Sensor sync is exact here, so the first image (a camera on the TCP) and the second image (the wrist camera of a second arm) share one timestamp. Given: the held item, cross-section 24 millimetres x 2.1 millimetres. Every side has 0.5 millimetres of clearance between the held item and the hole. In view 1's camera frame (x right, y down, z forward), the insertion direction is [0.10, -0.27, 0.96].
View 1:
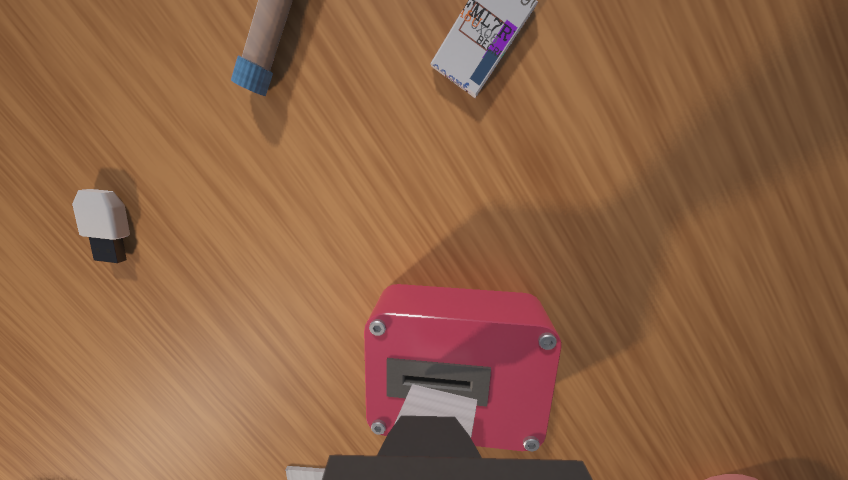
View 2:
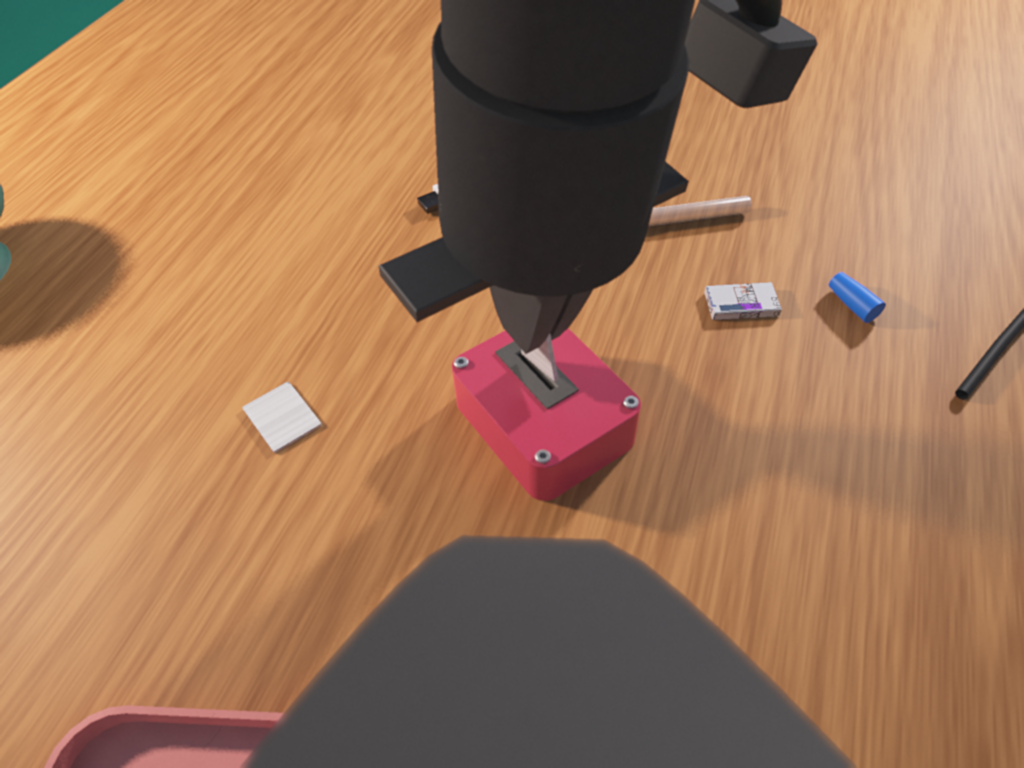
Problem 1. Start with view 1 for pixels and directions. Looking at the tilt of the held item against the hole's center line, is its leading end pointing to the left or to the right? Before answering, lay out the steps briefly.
Leading end at (443, 393)
10 mm back along its center line: (437, 415)
If it were straight, that would be at (442, 415)
The difference has a component of 5.6 px to the left
At about 3.02 px/mm, that's 5.6 / 3.02 = 1.9 mm
Its tail end leans asin(1.9 / 10) = 11° that way, so its leading end points to the right
So: right

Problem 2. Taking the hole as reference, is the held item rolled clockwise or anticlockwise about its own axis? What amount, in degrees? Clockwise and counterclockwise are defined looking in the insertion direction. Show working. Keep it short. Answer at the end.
Across its leading end, its midline runs from (412, 386) to (477, 401)
Matched to the hole, that would run from (412, 386) to (477, 401)
So it's rolled about 0°
So: 0 deg

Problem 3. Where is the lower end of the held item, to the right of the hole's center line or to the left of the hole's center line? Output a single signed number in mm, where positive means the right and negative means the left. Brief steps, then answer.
Leading end at (443, 393), hole at (437, 383)
Gap along the axis ≈ 5.1 mm
Pushed straight in, it lands at (444, 383)
Its miss has a component of 7.3 px to the right
Scale that way ≈ 2.66 px/mm
Offset = 7.3 / 2.66 = 2.7 mm
So: 2.7

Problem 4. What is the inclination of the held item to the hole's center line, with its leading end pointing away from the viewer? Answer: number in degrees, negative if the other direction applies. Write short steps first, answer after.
Leading end at (443, 393)
10 mm back along its center line: (437, 415)
If it were straight, that would be at (442, 415)
The difference has a component of 1.1 px away from the viewer
At about 2.44 px/mm, that's 1.1 / 2.44 = 0.5 mm
Its tail end leans asin(0.5 / 10) = 3° that way, so its leading end points toward the viewer
So: -3
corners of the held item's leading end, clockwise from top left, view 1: (412, 383), (477, 399), (476, 404), (412, 388)
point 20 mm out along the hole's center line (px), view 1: (433, 427)
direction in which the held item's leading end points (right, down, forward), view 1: [0.28, -0.29, 0.91]
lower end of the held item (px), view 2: (539, 366)
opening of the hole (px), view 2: (536, 369)
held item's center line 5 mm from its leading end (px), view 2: (538, 357)
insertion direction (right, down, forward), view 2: [0.03, 0.62, 0.78]
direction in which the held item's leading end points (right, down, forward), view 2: [0.17, 0.71, 0.68]
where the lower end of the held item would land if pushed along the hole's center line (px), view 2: (539, 373)

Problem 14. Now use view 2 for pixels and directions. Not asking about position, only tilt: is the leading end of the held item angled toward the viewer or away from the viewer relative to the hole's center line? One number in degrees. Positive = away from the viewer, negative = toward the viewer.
-7

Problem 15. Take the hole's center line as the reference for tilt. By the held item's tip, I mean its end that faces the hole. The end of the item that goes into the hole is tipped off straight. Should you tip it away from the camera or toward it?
away
